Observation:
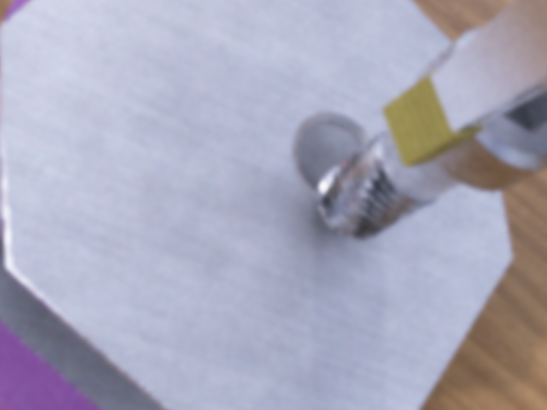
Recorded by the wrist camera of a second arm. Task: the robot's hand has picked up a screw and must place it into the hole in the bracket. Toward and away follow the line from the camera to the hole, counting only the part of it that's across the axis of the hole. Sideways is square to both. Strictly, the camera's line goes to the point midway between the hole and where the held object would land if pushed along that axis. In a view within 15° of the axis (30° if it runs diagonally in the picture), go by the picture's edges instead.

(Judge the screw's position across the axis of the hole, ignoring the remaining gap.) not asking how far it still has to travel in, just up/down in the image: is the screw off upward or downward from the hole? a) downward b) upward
a
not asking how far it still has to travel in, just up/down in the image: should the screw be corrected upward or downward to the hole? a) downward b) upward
b
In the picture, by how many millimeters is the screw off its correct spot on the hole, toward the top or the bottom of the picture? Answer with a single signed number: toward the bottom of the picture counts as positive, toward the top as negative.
+12 mm
